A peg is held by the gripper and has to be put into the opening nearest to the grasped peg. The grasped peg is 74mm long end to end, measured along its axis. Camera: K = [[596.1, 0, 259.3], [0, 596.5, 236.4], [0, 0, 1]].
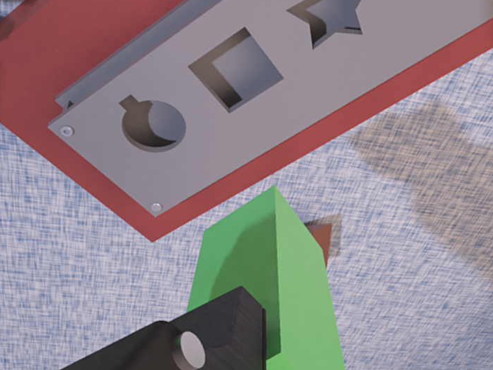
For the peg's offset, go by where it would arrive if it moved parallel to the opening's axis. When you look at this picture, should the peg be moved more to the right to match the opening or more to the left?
left
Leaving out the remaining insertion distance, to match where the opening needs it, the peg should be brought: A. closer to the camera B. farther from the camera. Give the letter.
B
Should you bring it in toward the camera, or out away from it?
Out away from it
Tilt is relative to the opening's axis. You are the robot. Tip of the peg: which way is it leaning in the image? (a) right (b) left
a
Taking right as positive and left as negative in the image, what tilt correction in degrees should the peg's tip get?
-3°
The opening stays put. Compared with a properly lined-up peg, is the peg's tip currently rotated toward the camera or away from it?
The tip is rotated 21° away from the camera.
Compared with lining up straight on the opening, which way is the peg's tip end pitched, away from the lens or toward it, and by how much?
Away from the lens, 21°
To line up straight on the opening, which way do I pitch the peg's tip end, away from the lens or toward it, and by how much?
Toward the lens, 21°
